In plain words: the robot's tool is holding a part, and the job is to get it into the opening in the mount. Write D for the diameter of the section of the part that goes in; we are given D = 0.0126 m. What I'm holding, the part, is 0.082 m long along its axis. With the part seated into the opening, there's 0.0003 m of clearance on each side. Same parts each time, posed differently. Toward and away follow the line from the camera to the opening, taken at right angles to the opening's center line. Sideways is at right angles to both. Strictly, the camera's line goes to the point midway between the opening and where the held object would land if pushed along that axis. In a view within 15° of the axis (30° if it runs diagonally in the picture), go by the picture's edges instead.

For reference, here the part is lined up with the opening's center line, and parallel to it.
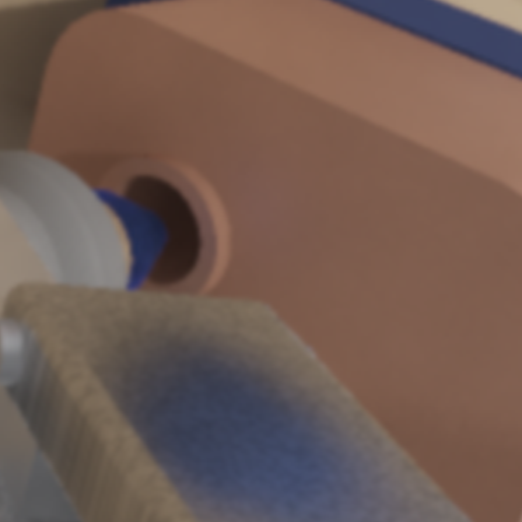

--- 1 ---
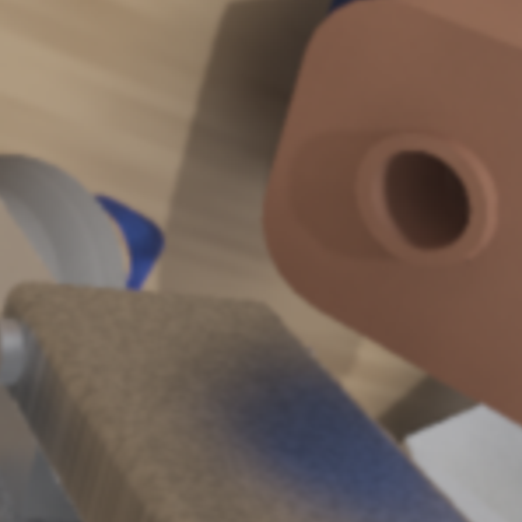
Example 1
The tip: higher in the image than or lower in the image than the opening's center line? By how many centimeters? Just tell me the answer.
higher, 0.40 cm
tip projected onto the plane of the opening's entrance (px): (384, 176)

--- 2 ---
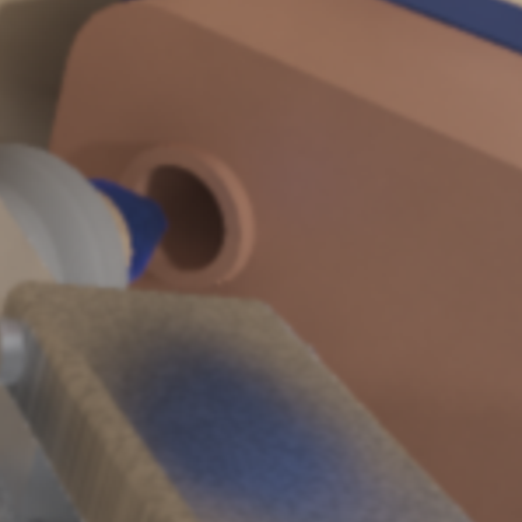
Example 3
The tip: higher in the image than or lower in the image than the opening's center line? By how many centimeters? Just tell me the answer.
higher, 0.09 cm
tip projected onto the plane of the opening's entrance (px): (184, 207)

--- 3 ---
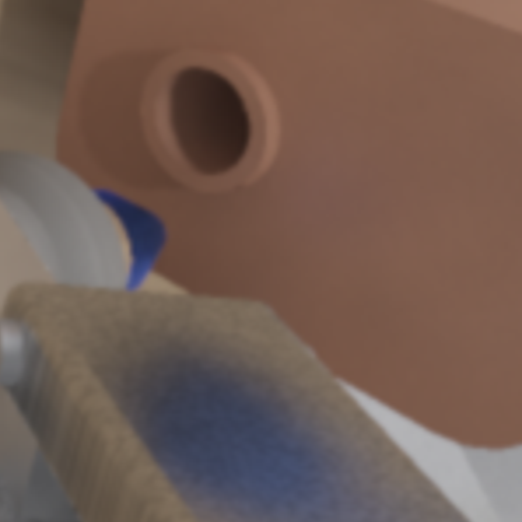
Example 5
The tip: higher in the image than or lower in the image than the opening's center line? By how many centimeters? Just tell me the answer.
lower, 1.11 cm
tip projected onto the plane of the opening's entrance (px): (201, 217)

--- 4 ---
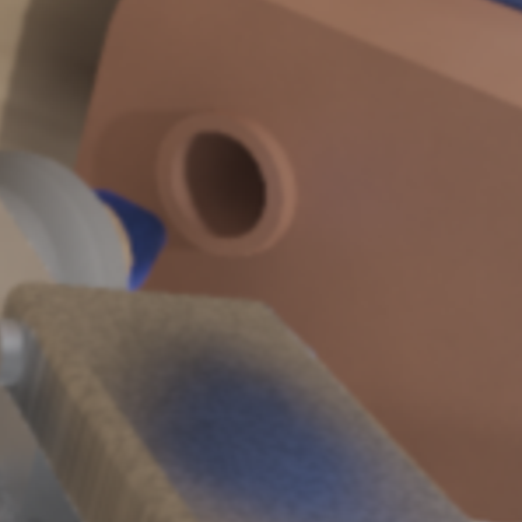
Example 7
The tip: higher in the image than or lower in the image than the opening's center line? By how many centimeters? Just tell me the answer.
lower, 0.33 cm
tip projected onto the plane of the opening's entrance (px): (207, 216)

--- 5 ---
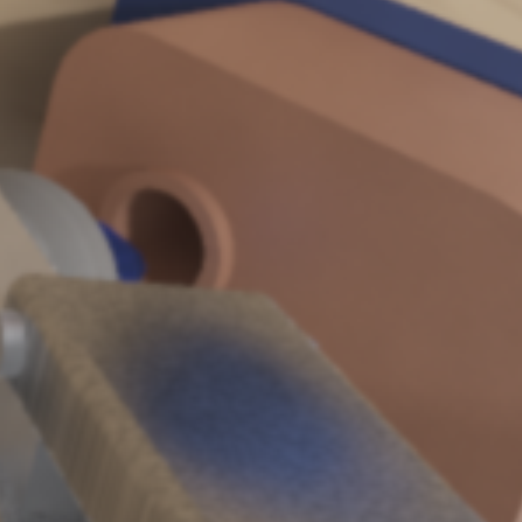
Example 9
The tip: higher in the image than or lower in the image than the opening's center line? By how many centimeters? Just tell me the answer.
lower, 0.17 cm
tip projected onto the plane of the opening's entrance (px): (162, 255)

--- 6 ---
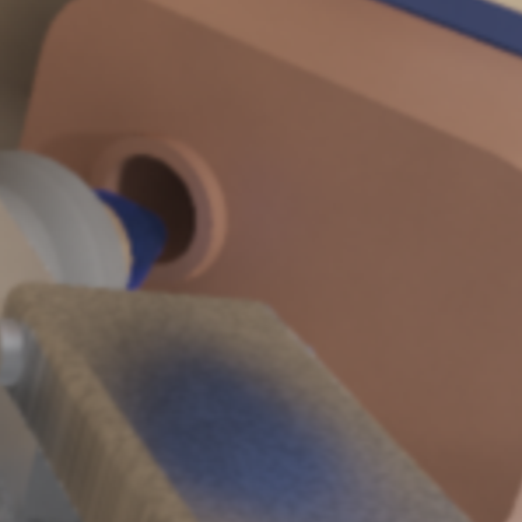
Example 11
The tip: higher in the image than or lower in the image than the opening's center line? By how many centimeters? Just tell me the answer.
lower, 0.24 cm
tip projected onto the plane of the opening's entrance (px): (149, 230)

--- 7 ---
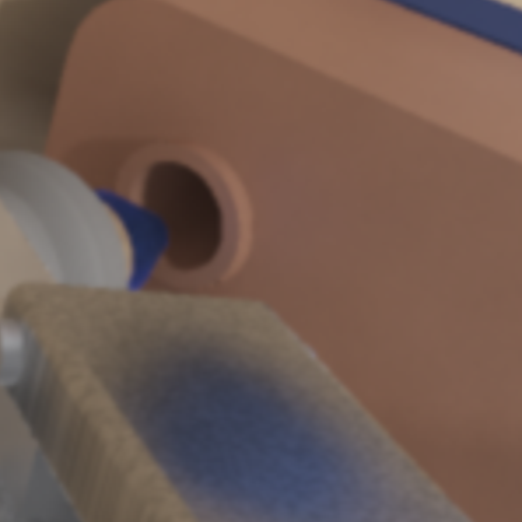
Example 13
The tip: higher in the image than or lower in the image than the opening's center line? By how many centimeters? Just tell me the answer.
lower, 0.12 cm
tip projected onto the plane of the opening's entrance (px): (166, 228)
